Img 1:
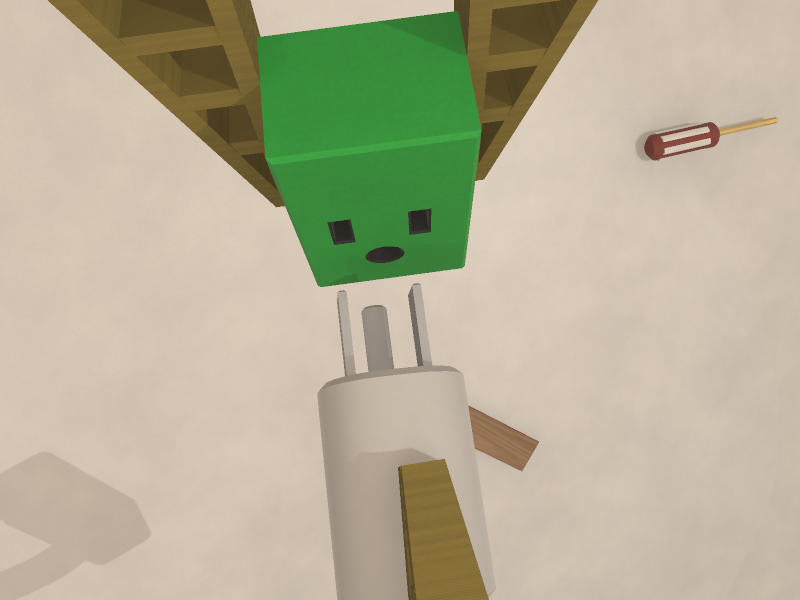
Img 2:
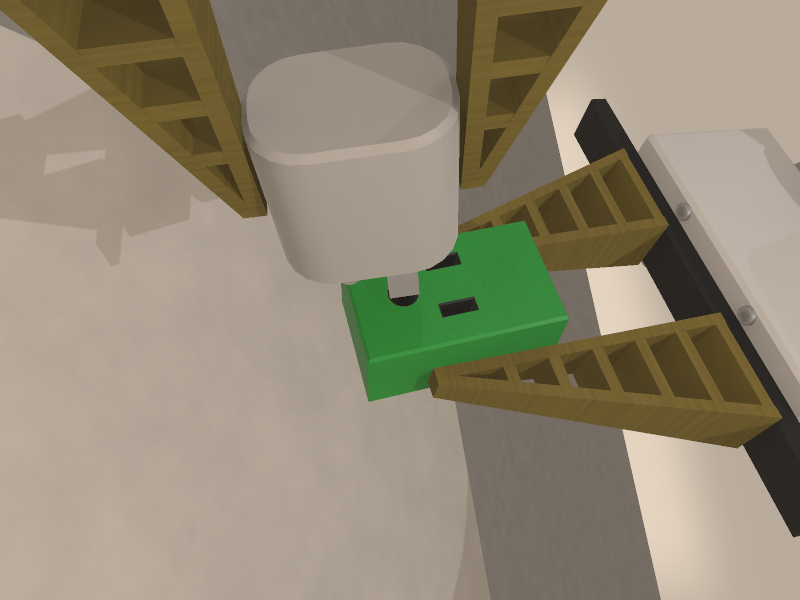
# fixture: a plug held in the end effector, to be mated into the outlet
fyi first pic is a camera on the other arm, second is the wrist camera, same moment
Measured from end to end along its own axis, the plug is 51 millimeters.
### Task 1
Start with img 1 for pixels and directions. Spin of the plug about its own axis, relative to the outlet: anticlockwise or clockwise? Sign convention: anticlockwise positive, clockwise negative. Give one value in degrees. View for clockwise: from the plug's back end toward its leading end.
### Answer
-8

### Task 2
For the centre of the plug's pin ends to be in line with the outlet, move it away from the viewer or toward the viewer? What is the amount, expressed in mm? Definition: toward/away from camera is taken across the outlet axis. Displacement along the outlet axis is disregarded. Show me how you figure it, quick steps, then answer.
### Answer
Img 1: leading end at (375,299), outlet at (382,240)
Img 2: leading end at (377,273), outlet at (428,288)
Let g be the gap along the axis, d the offset away from img 1's camera, and s the offset to the right in img 1
s ≈ -2.5 mm
In img 1 it looks 10.3 mm out along the axis: 0.91 g + 0.42 d = 10.3
In img 2 it looks -11.4 mm across the axis (right is positive): -0.93 d + 0.36 s = -11.4
Solving: g = 6.1 mm, d = 11.3 mm
Final answer: Toward, 11.3 mm

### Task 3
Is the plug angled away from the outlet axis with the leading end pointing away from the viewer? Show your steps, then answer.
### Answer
If it were straight, the plug would be seen about 70° from end-on
It's seen about 75° from end-on
Its back end leans 75 - 70 = 5° away from the viewer, so its leading end points toward the viewer
Final answer: No
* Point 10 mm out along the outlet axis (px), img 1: (390,295)
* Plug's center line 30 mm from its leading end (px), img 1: (396,468)
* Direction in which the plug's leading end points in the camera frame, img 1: [-0.13, -0.96, 0.25]
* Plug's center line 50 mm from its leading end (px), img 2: (349,98)
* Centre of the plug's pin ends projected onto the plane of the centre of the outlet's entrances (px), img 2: (376,288)
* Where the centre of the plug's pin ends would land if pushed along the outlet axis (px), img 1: (372,268)
